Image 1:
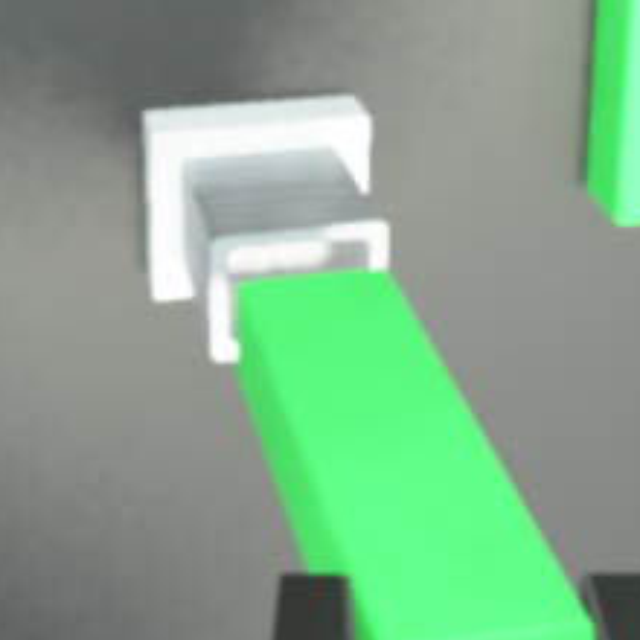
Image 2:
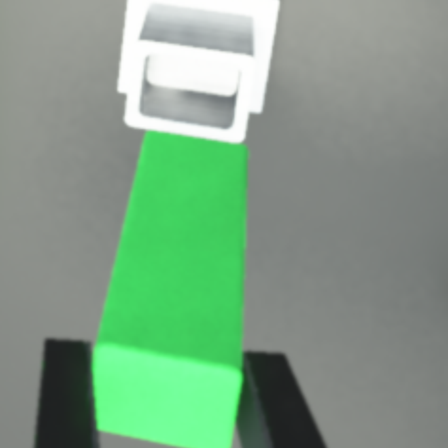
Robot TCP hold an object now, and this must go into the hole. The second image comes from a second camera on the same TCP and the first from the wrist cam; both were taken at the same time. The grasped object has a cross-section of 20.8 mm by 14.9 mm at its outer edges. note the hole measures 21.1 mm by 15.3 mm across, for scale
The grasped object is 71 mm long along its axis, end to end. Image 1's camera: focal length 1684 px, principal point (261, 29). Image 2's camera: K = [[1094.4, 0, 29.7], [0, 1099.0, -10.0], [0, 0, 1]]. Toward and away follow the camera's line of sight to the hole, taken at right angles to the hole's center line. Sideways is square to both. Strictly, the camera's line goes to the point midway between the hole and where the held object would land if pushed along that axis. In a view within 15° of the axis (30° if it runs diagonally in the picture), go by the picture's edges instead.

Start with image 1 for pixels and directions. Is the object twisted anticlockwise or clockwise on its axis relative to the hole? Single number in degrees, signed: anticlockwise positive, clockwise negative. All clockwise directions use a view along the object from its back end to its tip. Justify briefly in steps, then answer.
Across its tip, its midline runs from (236, 331) to (388, 315)
Matched to the hole, that would run from (236, 331) to (388, 315)
So it's rolled about 0°
=> 0

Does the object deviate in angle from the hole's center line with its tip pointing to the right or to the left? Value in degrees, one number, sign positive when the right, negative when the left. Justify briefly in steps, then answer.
Tip at (313, 323)
50 mm back along its center line: (421, 558)
If it were straight, that would be at (421, 558)
The difference has a component of 0.0 px to the left
At about 9.49 px/mm, that's 0.0 / 9.49 = 0.0 mm
Its back end leans asin(0.0 / 50) = 0° that way
=> 0

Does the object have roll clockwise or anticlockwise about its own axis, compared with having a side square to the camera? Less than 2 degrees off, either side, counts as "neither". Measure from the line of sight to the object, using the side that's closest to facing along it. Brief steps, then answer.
Across its tip, its midline runs from (236, 331) to (388, 315)
Square to the camera, that would run from (242, 356) to (384, 289)
So it's rolled about 22° clockwise
=> clockwise

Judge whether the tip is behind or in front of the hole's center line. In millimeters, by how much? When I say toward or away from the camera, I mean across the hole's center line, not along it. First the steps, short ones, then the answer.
Image 1: tip at (313, 323), hole at (299, 291)
Image 2: tip at (192, 169), hole at (188, 91)
Let g be the gap along the axis, d the offset away from image 1's camera, and s the offset to the right in image 1
s ≈ -0.1 mm
In image 1 it looks 4.6 mm out along the axis: 0.52 g + 0.85 d = 4.6
In image 2 it looks 15.2 mm out along the axis: 0.4 g - 0.84 d + 0.37 s = 15.2
Solving: g = 21.6 mm, d = -7.8 mm
=> 7.8 mm in front

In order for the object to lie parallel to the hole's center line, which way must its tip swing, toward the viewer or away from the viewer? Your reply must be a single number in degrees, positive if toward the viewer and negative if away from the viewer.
0

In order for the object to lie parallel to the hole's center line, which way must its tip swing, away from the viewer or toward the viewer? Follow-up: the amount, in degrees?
0 degrees
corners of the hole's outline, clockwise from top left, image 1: (228, 251), (370, 238), (367, 329), (228, 344)
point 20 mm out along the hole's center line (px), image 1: (331, 362)
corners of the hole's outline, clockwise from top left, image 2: (145, 52), (242, 66), (232, 130), (137, 116)
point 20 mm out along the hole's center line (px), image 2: (182, 130)
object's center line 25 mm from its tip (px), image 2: (184, 232)
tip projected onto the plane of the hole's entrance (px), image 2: (198, 124)
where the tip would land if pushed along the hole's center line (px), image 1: (279, 248)
